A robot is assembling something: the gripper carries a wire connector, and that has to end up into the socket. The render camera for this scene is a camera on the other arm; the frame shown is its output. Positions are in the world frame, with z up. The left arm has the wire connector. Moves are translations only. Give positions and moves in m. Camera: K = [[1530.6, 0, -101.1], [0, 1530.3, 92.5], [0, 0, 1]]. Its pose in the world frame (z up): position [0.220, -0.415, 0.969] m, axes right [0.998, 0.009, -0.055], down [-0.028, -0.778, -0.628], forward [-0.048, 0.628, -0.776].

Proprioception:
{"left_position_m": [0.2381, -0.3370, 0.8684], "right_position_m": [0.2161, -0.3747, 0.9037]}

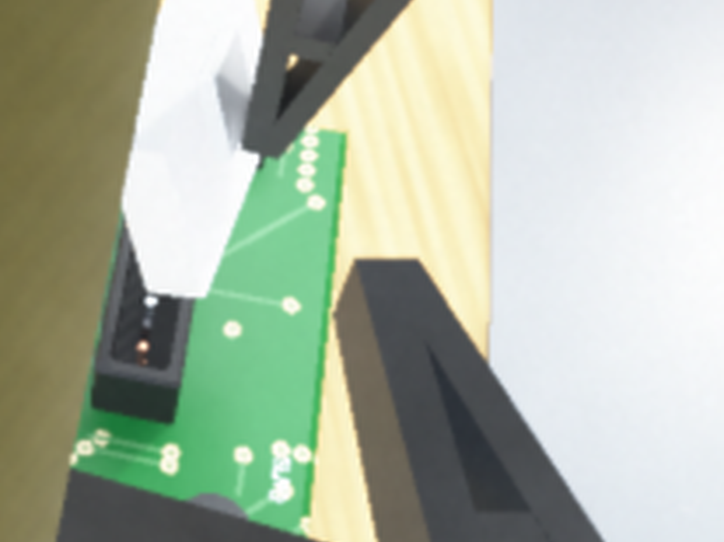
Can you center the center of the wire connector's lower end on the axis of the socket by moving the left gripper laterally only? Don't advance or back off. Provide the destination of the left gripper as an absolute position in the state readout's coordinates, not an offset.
[0.2351, -0.3317, 0.8684]
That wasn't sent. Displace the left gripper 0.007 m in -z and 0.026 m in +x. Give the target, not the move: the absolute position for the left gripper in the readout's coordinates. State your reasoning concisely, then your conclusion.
Now at [0.2381, -0.3370, 0.8684]
Move by [0.0260, 0.0000, -0.0070]
x: 0.2381 + 0.0260 = 0.2641
y: -0.3370 + 0.0000 = -0.3370
z: 0.8684 - 0.0070 = 0.8614
Answer: [0.2641, -0.3370, 0.8614]
